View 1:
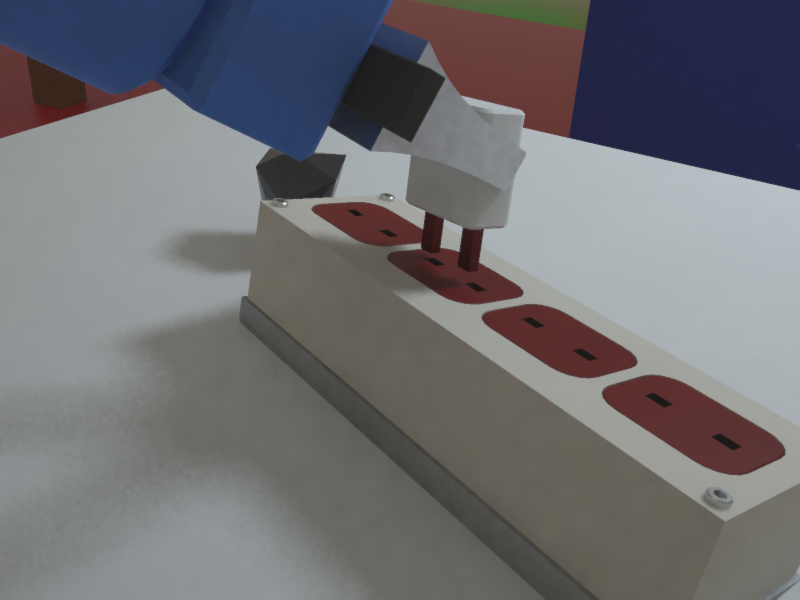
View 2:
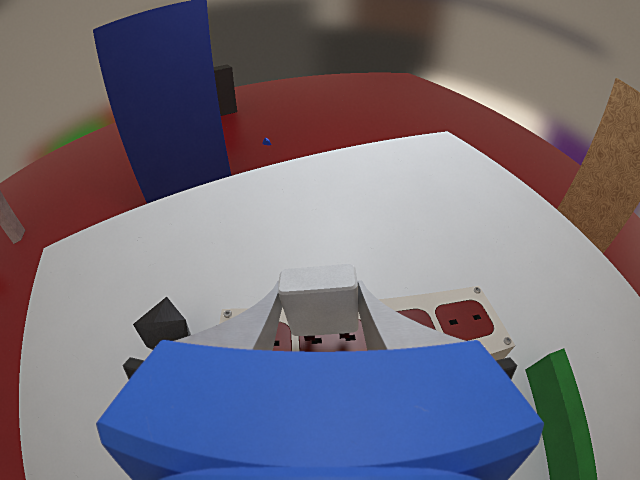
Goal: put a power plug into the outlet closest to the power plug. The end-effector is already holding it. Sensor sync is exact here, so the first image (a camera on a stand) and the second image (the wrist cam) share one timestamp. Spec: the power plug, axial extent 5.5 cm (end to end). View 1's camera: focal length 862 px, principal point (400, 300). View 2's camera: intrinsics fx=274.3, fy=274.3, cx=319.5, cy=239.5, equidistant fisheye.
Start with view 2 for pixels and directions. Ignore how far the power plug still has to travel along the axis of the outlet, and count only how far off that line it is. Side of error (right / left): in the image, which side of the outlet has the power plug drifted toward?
Left

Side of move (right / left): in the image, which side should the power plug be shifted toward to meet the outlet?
Right

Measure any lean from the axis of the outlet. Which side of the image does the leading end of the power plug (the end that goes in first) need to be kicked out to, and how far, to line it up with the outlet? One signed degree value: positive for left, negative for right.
6°

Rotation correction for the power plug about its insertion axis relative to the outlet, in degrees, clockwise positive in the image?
-5

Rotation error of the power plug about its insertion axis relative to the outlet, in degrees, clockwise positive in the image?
+5

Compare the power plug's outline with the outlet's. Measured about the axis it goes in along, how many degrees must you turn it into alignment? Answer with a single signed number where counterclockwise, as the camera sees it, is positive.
+5 degrees

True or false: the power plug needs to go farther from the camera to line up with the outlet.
True

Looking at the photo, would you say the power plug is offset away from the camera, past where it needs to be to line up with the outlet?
No

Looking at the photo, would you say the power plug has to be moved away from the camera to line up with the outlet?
Yes
